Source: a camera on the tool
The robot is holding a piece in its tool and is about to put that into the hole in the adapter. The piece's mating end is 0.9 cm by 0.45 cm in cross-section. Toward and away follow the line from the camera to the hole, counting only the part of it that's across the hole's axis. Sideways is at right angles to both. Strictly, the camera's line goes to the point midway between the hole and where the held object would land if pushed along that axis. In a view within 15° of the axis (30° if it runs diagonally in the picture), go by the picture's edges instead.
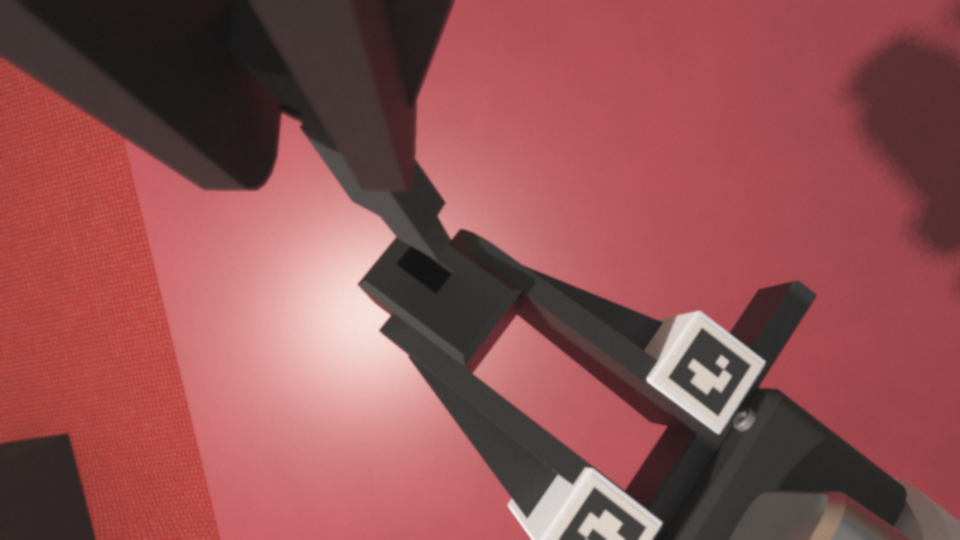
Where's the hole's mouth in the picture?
(424,267)

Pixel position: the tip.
(424,239)

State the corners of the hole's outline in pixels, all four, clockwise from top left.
(413,241), (454,271), (436,294), (395,264)

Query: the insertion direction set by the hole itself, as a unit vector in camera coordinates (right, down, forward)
[0.05, 0.28, 0.96]

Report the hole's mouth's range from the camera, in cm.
12.3 cm

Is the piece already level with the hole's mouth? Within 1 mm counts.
No

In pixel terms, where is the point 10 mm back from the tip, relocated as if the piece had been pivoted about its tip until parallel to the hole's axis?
(416,220)

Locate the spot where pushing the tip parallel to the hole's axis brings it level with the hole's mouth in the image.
(431,257)

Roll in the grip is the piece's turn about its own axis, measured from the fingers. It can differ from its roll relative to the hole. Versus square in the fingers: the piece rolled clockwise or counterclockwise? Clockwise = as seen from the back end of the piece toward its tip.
Clockwise

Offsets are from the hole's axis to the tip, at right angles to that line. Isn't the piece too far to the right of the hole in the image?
Yes

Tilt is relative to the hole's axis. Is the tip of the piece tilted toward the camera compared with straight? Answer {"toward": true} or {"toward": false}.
{"toward": true}

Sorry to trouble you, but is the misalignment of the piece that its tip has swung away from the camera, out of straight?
No

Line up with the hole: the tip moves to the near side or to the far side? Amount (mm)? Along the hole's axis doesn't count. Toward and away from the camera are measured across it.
1.4 mm to the near side

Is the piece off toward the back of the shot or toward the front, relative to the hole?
Toward the back

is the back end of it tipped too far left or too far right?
left

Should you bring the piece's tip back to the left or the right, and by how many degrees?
The left, 5°

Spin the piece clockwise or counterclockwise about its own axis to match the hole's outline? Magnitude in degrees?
6° clockwise

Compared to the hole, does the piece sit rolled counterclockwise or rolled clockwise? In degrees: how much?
6° counterclockwise
